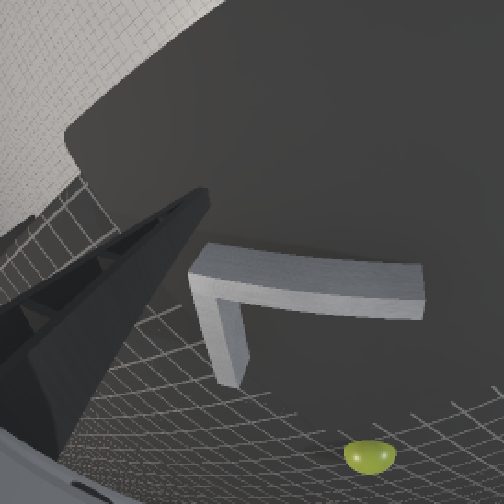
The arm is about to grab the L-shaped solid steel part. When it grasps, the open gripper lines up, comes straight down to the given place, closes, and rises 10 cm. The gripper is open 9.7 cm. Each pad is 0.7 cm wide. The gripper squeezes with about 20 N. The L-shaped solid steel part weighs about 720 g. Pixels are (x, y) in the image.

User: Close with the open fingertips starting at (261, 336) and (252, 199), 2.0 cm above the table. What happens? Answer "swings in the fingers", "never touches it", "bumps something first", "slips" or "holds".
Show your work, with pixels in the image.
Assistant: Way in: clear.
The fingers overlap it by 1.0 cm from their tips.
Width at the pads: 1.4 cm
Once gripped, the pads press on it head-on.
Weight: about 720 g
Center of mass: (268, 305), 2.1 cm horizontally from the middle of where it's gripped
The pads can hold that.
Answer: holds
